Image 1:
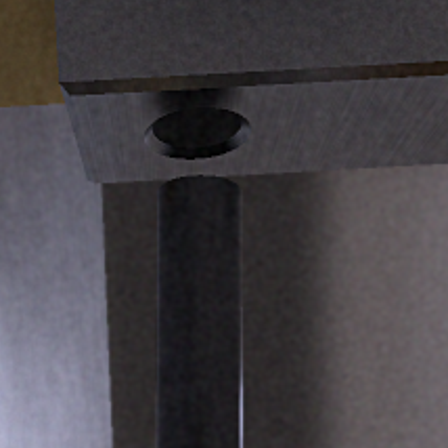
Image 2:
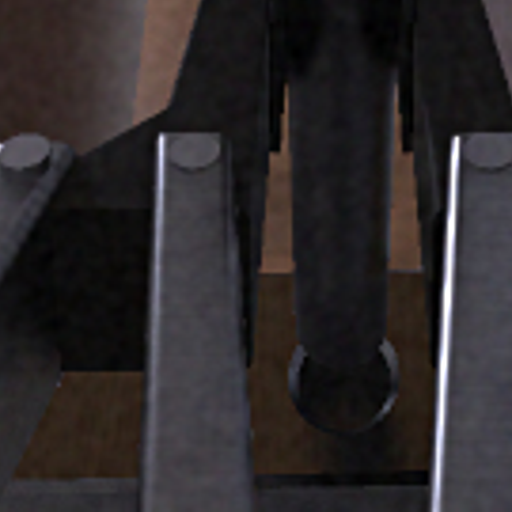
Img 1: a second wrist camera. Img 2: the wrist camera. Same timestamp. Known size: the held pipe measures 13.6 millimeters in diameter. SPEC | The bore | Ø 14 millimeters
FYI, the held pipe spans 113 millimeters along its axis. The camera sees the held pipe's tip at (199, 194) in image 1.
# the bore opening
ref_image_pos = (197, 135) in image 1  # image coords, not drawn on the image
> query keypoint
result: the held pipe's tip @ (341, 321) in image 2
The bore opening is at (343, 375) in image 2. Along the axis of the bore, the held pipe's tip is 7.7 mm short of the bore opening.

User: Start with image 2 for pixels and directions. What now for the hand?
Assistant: Swing the held pipe's tail end 3° left, pivoting on its tip. Move the held pipe 3.6 mm towards the camera. Then slide it straight in.
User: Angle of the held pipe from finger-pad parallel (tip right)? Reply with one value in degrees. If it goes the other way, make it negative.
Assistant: 0
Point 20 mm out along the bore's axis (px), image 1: (205, 265)
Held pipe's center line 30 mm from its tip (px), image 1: (199, 382)
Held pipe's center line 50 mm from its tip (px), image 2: (341, 105)
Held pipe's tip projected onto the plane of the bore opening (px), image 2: (344, 350)
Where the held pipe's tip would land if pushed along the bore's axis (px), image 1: (196, 146)
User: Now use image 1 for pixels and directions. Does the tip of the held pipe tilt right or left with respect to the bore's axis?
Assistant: Right
